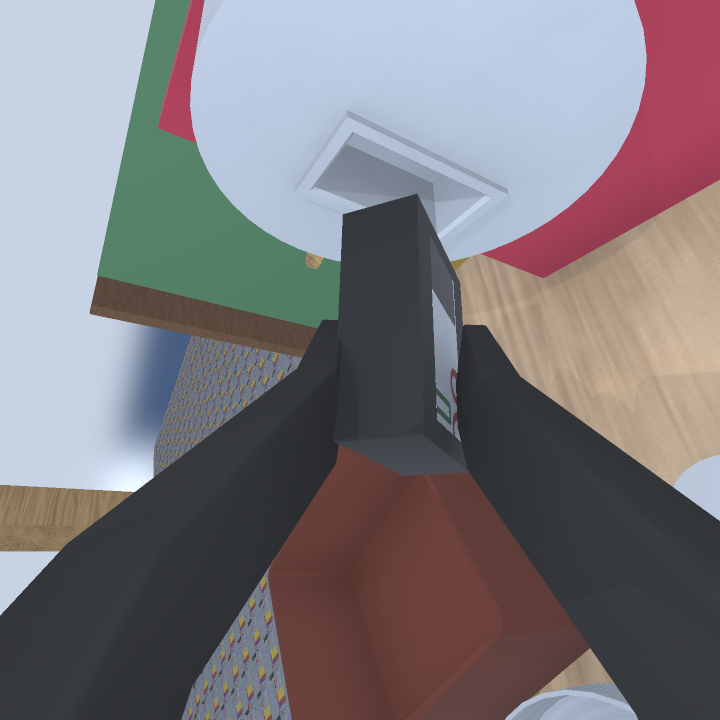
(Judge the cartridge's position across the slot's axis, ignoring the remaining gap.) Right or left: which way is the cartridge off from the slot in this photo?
It's off to the right.
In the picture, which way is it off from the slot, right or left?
right
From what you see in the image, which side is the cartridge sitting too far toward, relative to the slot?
The right
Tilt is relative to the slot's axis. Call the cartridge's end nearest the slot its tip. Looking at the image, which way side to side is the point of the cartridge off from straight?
Right
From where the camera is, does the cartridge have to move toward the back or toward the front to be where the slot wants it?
back
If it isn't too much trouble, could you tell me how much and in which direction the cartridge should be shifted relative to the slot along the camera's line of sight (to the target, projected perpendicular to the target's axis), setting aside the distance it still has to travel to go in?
1.2 mm away from the camera
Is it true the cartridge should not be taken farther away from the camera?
No
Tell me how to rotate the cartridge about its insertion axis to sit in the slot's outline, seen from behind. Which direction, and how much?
Counterclockwise, 35.0 degrees
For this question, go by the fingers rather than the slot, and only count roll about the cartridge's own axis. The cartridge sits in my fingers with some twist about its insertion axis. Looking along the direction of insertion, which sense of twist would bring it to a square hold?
Clockwise
